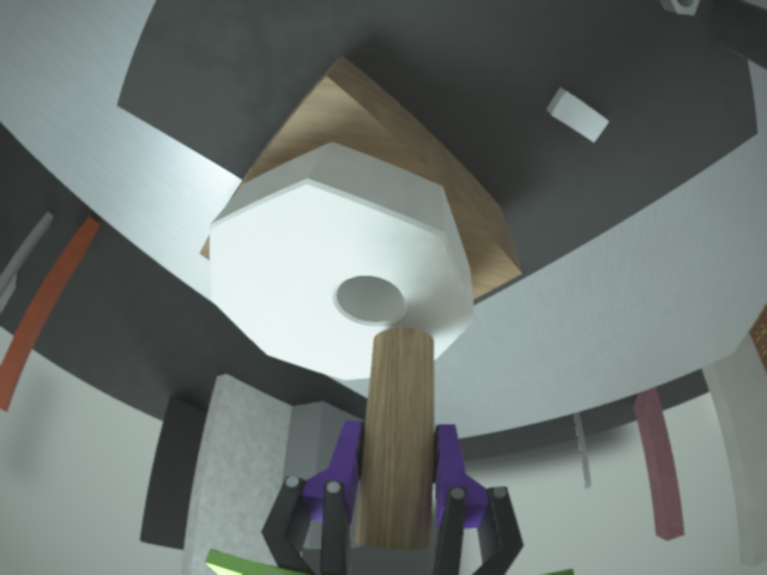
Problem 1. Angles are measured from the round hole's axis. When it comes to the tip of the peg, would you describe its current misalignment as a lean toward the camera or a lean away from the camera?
Toward

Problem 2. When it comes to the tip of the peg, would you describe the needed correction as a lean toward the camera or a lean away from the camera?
Away

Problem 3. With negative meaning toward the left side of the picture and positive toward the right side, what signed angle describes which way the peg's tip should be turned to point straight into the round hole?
+4°

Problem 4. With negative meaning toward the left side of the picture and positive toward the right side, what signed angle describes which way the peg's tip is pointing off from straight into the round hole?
-4°

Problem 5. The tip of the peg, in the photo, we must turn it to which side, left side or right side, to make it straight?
right

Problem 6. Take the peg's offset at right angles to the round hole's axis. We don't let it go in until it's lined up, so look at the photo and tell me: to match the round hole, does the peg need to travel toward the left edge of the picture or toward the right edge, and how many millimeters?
Toward the left edge, 19.3 mm

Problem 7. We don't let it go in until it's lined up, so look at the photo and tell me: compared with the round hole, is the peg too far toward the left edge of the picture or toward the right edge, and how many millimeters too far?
Toward the right edge, 19.3 mm

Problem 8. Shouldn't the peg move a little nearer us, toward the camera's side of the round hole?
Yes

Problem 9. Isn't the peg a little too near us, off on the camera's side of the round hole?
No
